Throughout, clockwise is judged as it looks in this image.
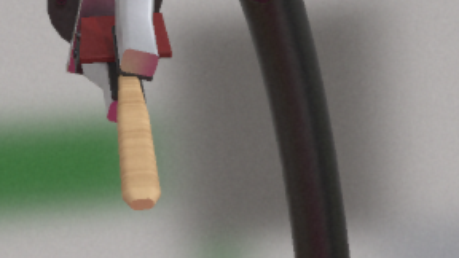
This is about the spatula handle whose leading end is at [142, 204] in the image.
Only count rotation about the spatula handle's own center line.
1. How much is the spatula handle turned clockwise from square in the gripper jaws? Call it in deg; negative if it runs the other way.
-18
